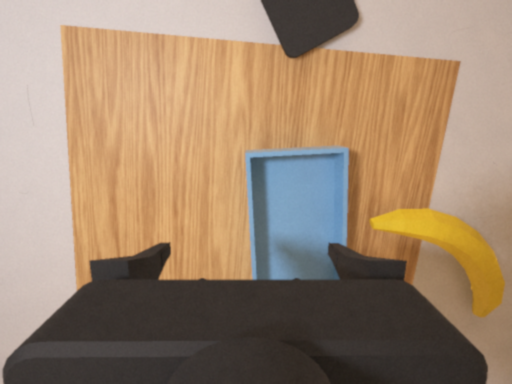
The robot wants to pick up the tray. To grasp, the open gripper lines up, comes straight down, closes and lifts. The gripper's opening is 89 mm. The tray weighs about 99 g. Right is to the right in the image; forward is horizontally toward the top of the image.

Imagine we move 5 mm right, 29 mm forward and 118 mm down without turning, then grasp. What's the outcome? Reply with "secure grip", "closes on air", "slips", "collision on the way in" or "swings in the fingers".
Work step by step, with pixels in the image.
Open fingertips: [208, 167] and [302, 168]
Their height above the table: 20 mm
Way in: clear.
The fingers overlap it by 12 mm from their tips.
Width at the pads: 3 mm
Once gripped, the pads press on it head-on.
Weight: about 99 g
Center of mass: [295, 234], 85 mm horizontally from the middle of where it's gripped
The pads can hold that.
Answer: secure grip
